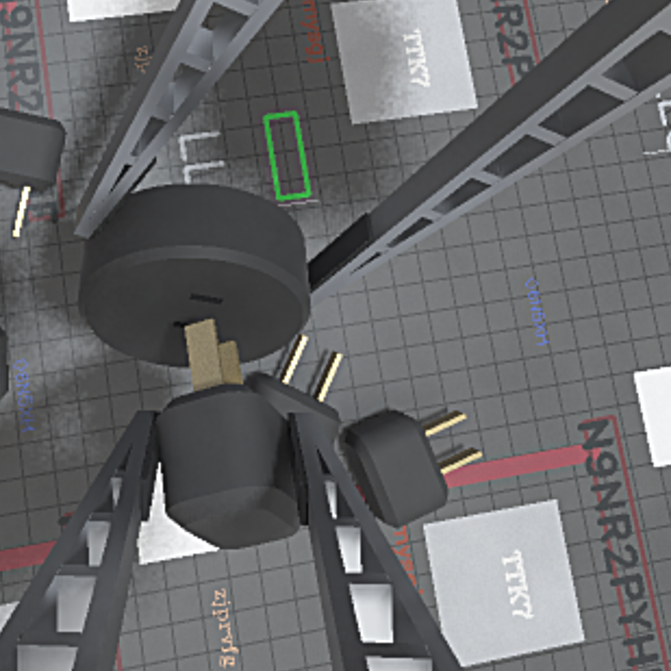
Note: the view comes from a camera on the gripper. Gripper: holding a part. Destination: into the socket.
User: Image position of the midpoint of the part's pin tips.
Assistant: (210, 333)
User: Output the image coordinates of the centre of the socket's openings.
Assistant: (197, 312)
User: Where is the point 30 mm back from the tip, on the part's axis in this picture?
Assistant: (233, 477)
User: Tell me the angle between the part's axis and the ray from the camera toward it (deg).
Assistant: 65 degrees
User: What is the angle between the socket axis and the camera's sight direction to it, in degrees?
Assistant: 61 degrees
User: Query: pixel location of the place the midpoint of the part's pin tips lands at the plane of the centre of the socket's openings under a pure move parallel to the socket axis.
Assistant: (210, 305)
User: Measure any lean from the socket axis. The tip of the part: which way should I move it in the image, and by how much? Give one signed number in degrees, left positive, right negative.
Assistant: -8°
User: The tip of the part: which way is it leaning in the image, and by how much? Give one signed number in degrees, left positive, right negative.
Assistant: 8°
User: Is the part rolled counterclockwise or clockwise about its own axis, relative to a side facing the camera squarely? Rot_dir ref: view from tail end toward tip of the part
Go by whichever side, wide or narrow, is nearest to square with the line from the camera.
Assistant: Counterclockwise
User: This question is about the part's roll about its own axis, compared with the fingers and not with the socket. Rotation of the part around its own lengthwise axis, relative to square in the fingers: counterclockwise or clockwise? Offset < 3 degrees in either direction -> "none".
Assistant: Counterclockwise
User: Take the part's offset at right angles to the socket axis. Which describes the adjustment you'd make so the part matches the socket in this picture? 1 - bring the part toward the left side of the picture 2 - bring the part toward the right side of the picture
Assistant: 1
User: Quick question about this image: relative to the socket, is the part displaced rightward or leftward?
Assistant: It's displaced rightward.
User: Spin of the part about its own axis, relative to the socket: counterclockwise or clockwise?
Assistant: Counterclockwise
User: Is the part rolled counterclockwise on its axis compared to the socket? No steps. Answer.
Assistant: Yes
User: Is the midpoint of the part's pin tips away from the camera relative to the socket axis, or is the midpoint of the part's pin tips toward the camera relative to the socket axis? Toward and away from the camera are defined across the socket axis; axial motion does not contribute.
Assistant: Toward
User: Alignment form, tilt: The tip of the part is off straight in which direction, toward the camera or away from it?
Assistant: The tip is off straight by 3° toward the camera.
